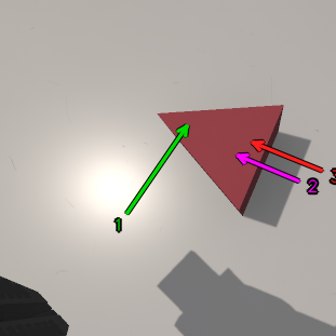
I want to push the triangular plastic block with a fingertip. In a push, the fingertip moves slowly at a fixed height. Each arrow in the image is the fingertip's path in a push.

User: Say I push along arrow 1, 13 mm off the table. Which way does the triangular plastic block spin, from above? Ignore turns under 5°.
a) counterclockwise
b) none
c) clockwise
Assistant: c
